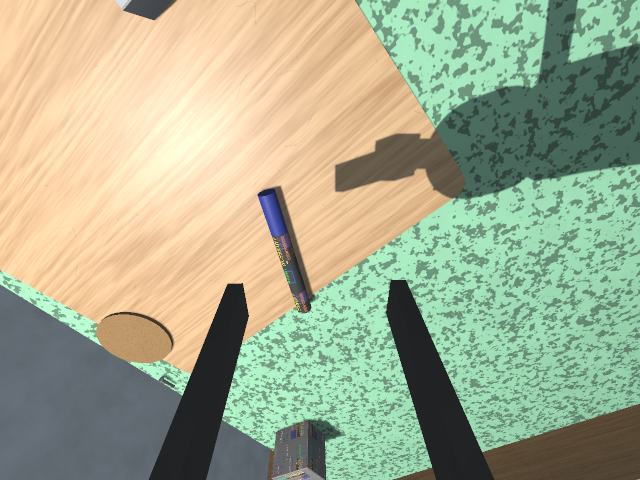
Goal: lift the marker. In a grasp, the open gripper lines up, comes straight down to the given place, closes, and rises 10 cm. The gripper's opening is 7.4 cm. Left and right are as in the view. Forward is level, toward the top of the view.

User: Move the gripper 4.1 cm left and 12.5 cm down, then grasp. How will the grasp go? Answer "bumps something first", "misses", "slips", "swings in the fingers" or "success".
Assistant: success
